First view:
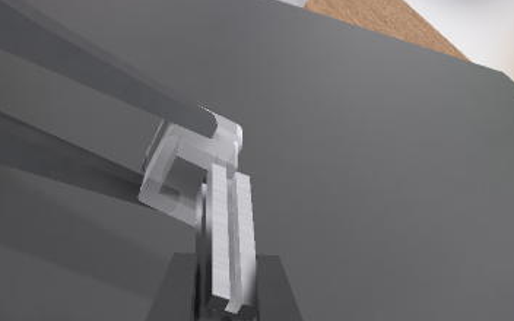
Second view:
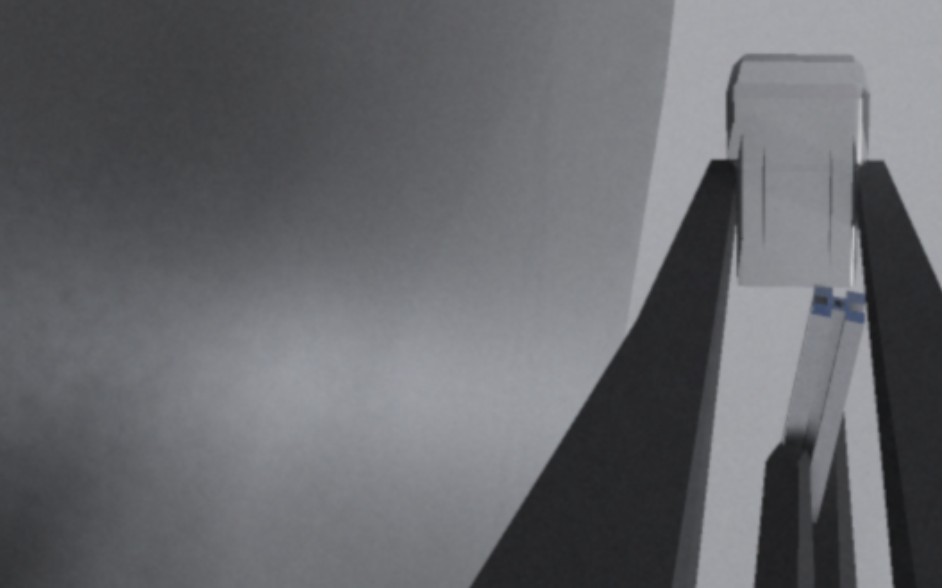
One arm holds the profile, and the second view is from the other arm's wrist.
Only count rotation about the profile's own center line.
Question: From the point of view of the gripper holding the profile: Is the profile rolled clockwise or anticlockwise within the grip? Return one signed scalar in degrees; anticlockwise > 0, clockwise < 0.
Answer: -22
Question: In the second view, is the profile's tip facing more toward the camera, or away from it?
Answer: Toward
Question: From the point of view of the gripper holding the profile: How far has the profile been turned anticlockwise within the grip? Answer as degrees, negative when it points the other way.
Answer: -22
